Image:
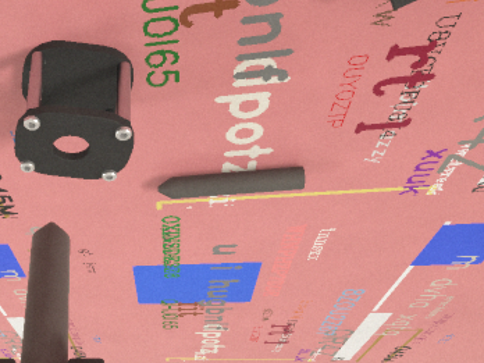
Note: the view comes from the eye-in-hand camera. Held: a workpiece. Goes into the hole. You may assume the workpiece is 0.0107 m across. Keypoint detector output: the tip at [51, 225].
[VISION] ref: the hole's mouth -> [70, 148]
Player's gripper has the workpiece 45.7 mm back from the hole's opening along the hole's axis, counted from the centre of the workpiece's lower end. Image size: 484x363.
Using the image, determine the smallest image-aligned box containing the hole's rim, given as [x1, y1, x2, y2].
[52, 136, 89, 160]
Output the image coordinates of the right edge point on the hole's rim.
[89, 150]
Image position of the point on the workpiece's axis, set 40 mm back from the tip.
[45, 338]
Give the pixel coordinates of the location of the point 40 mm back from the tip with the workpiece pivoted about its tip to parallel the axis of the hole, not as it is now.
[41, 361]
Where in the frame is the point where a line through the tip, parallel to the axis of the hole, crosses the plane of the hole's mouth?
[60, 105]
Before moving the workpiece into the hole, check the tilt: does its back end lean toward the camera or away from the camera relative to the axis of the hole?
Toward
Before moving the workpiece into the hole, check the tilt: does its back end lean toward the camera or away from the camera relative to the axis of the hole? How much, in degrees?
Toward, 17.8 degrees
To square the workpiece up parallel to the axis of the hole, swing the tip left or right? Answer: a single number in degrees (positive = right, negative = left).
1.0
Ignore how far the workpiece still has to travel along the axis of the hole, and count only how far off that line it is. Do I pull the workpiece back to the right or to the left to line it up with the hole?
right
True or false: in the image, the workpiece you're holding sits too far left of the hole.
True
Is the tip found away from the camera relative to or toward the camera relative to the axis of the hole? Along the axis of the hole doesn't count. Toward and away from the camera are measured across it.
Toward
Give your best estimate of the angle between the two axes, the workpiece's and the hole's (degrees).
17.9 degrees
